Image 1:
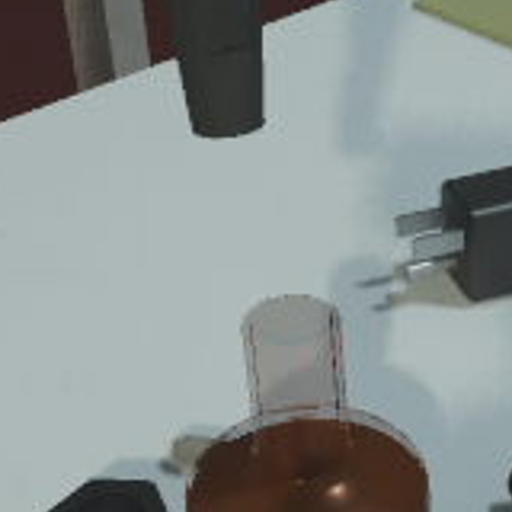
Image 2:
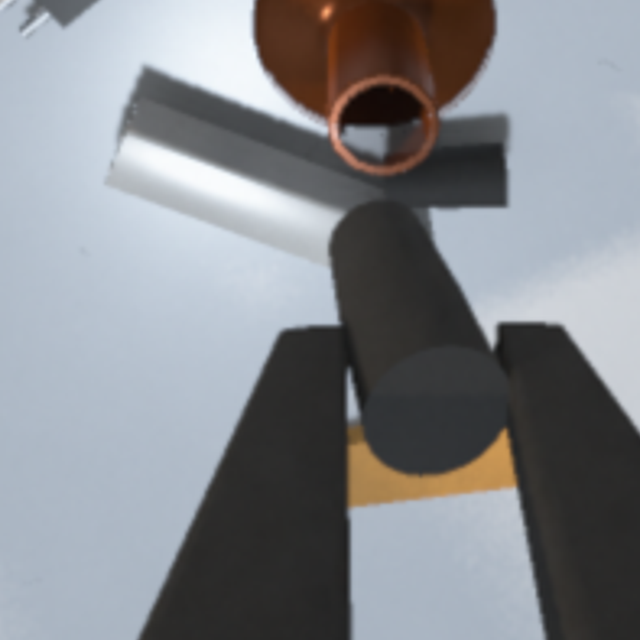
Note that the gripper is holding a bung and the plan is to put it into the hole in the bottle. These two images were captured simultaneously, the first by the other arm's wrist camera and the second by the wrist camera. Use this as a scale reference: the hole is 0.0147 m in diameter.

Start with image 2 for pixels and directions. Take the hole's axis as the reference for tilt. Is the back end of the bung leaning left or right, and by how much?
Right, 10°
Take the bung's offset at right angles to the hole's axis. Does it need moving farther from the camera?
Yes.
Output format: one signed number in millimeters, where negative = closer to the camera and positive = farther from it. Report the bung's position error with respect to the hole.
-7.3
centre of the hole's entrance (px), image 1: (290, 321)
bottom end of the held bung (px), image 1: (228, 127)
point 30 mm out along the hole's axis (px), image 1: (276, 173)
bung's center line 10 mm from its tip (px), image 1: (221, 67)
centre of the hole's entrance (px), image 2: (383, 125)
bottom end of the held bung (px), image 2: (376, 243)
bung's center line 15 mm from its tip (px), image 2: (406, 325)
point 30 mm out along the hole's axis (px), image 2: (393, 240)
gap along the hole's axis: 40.9 mm
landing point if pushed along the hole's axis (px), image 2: (366, 85)
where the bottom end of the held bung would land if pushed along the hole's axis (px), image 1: (252, 334)
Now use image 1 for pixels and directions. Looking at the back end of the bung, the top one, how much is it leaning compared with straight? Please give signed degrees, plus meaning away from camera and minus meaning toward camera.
+10°
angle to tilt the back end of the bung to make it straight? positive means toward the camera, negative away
+10°
